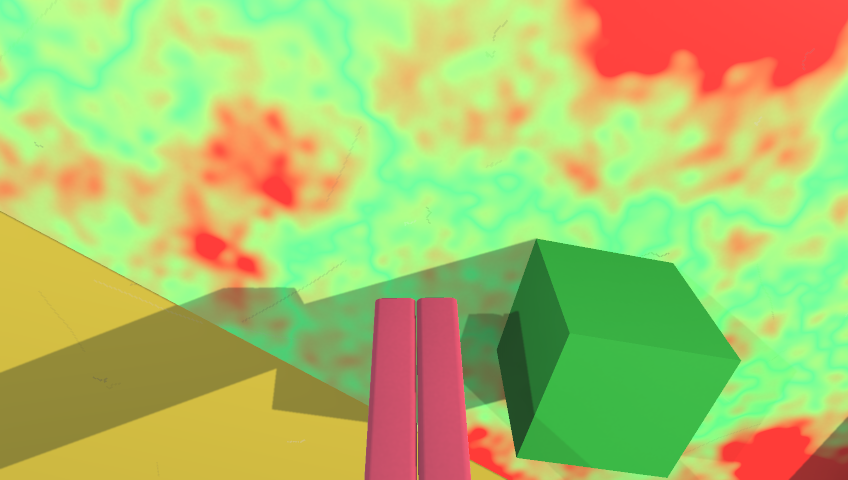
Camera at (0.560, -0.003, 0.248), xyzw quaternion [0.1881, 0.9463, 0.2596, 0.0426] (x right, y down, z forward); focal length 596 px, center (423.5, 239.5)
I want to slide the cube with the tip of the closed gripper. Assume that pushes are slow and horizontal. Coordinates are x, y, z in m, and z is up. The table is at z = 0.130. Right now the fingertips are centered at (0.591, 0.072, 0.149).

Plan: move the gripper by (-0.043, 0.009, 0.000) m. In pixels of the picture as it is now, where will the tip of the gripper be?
(625, 299)

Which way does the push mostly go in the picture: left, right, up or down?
right

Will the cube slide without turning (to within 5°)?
No.

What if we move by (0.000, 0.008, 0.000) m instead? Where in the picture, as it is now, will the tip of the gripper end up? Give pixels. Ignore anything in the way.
(431, 359)

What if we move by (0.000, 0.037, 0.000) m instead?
(474, 441)

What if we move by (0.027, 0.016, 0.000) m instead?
(336, 415)
